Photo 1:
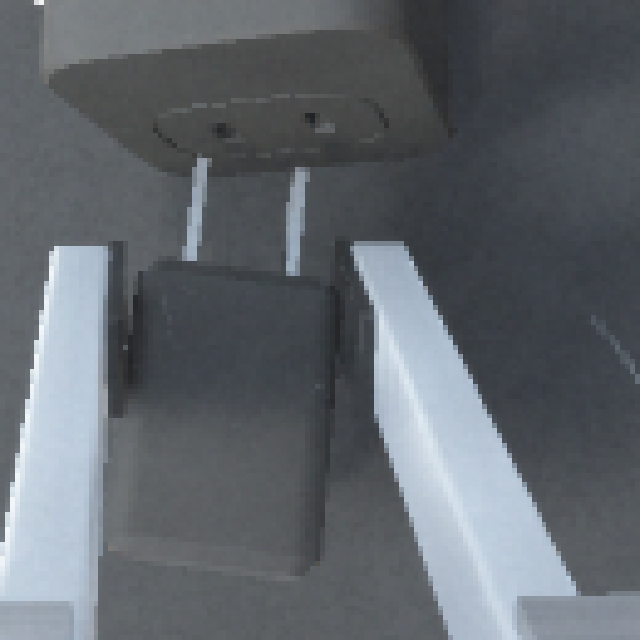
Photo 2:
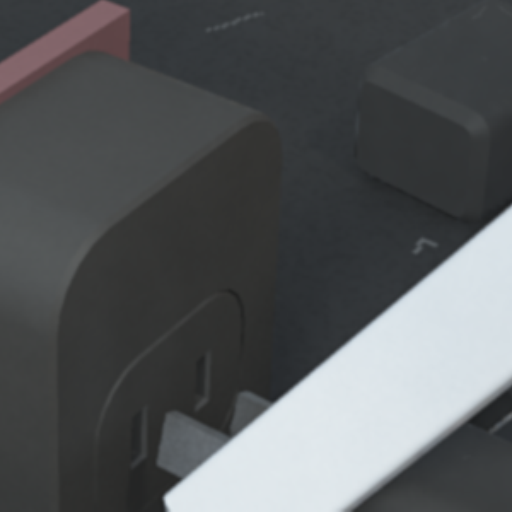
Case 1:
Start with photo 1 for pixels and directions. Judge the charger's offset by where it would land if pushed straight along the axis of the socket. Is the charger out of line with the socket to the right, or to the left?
left
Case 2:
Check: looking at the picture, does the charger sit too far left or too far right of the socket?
Too far left
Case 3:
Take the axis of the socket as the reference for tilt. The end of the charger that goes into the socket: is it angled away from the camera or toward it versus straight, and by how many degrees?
Away from the camera, 3°
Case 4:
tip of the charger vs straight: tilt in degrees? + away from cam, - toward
+3°
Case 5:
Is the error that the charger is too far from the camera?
No
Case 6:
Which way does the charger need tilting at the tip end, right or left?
Left
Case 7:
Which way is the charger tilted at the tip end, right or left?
Right
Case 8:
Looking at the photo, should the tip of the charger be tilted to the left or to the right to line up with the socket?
To the left.
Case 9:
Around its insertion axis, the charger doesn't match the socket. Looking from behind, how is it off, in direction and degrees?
Clockwise by 19°
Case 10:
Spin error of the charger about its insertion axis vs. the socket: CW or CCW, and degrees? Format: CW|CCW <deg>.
CW 19
